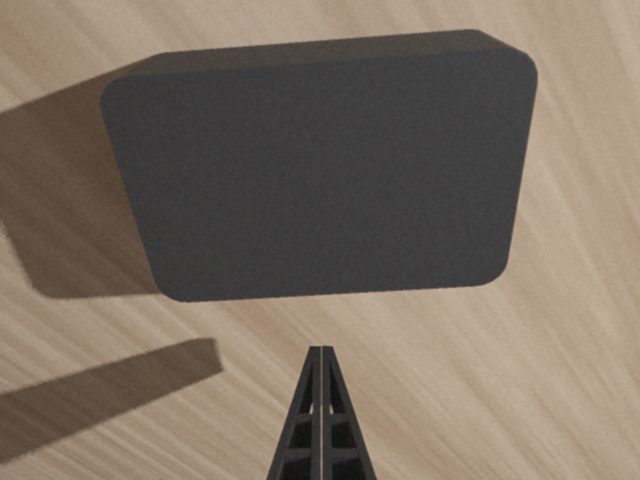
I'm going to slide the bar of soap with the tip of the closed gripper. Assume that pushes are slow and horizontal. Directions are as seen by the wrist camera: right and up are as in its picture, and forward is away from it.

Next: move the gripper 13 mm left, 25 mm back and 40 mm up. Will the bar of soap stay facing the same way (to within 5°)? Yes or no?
No
